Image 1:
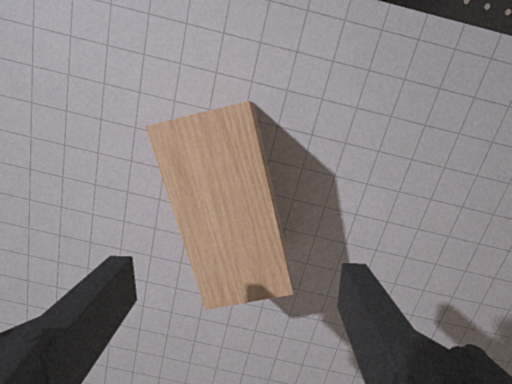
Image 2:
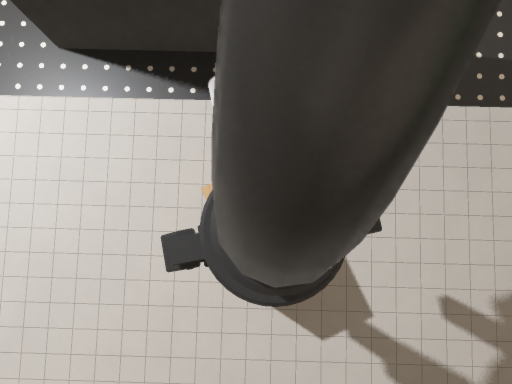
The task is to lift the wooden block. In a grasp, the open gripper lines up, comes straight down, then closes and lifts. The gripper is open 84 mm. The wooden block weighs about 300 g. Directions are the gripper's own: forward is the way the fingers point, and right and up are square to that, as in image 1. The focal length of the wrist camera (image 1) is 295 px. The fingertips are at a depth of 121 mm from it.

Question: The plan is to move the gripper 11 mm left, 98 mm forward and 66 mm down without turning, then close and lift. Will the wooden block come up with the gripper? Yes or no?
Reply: No

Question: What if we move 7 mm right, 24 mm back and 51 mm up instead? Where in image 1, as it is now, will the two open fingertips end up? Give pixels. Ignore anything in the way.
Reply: (107, 171) and (403, 178)

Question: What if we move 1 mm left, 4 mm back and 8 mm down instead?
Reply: (129, 303) and (336, 310)

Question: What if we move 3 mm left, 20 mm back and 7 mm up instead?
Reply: (102, 293) and (347, 302)
